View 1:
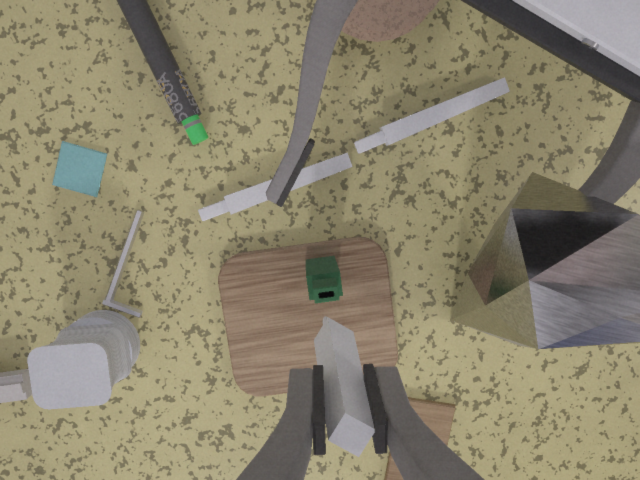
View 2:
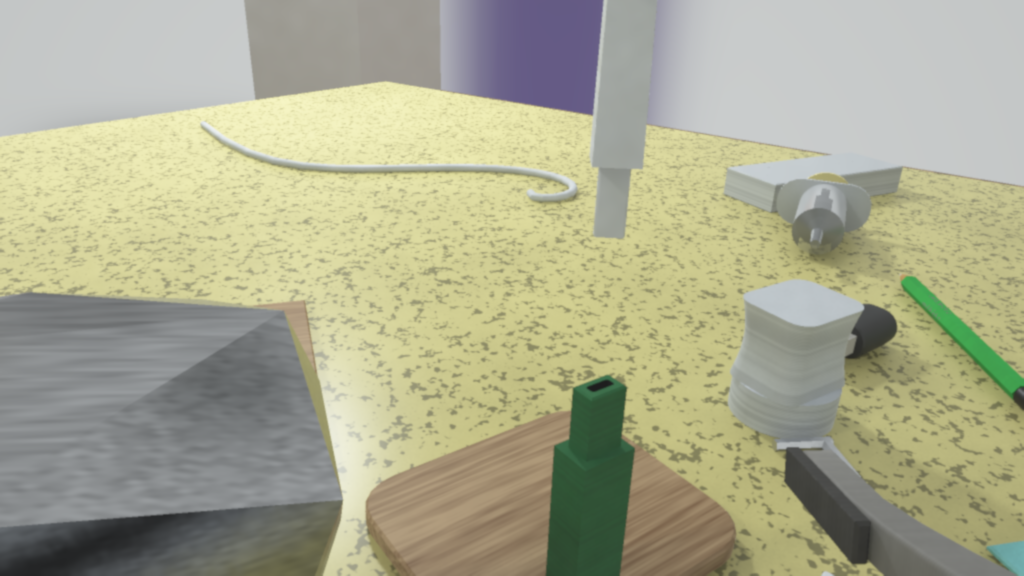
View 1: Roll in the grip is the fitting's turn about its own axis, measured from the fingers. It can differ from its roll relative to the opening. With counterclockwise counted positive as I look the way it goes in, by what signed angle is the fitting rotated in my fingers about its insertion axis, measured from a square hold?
-31.7°

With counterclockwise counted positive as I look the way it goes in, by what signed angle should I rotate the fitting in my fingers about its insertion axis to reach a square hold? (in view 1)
31.7°

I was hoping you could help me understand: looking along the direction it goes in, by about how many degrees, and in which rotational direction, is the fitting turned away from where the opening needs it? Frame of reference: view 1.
38.1° clockwise

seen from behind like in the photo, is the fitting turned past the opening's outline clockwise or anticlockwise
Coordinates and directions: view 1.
clockwise

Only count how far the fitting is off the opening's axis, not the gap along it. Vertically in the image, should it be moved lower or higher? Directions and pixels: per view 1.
Higher
